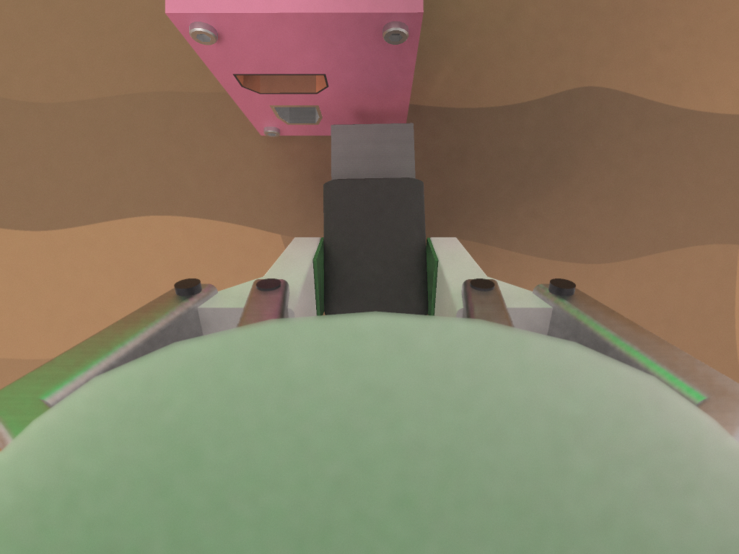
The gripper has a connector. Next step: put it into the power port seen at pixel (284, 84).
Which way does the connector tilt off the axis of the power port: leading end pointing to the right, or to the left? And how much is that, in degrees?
Left, 1°

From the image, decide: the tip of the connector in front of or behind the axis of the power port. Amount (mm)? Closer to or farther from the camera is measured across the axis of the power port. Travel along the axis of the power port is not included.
Behind, 1 mm

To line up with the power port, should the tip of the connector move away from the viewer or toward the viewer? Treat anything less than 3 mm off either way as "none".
none

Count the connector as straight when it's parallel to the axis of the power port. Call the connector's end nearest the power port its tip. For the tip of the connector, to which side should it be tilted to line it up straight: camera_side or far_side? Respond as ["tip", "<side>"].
["tip", "camera_side"]

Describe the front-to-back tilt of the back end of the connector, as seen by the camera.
Leaning toward the camera

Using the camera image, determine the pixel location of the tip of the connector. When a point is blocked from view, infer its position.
[372, 131]

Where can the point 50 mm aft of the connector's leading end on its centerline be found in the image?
[376, 304]

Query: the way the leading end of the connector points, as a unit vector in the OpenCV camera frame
[-0.02, -0.99, 0.12]

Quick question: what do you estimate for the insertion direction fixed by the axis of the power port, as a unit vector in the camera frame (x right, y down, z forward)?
[0.00, -1.00, 0.03]

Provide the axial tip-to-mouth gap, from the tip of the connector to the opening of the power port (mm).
11 mm

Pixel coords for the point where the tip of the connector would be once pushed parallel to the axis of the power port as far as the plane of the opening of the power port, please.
[372, 92]

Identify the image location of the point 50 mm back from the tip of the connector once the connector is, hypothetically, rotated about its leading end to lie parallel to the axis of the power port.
[371, 304]

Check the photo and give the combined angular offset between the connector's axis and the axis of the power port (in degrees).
5°
